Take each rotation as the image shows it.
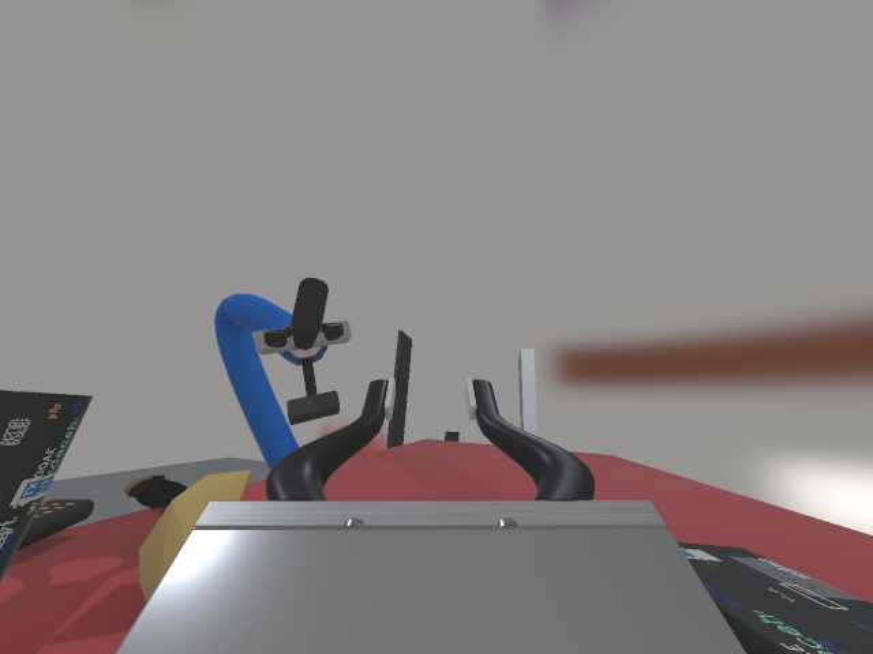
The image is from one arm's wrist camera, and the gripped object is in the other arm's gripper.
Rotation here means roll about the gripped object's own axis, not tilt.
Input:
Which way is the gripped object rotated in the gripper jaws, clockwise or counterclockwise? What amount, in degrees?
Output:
18 degrees clockwise
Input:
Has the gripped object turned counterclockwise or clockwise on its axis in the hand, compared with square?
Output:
clockwise
